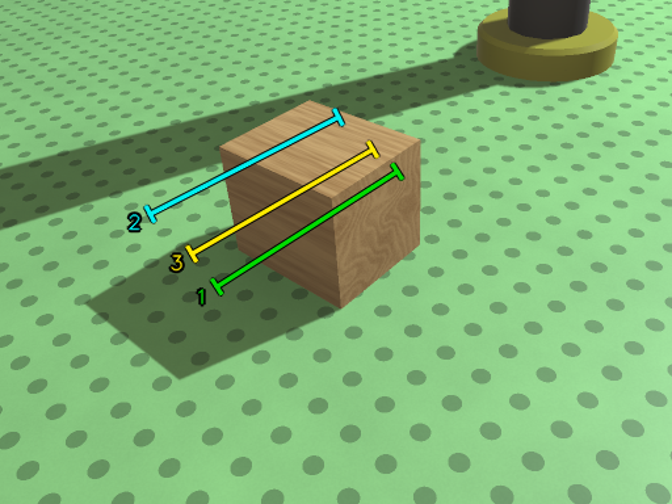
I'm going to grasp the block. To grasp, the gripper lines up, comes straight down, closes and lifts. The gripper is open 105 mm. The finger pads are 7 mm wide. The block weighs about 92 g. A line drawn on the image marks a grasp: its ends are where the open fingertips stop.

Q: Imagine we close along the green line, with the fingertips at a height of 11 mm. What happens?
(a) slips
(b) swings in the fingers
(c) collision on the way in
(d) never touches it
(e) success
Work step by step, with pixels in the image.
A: Open fingertips: (216, 286) and (397, 171)
Way in: clear.
The fingers overlap it by 40 mm from their tips.
Width at the pads: 49 mm
Once gripped, the pads press on it head-on.
Weight: about 92 g
Center of mass: (324, 197), 5 mm horizontally from the middle of where it's gripped
The pads can hold that.
Answer: e
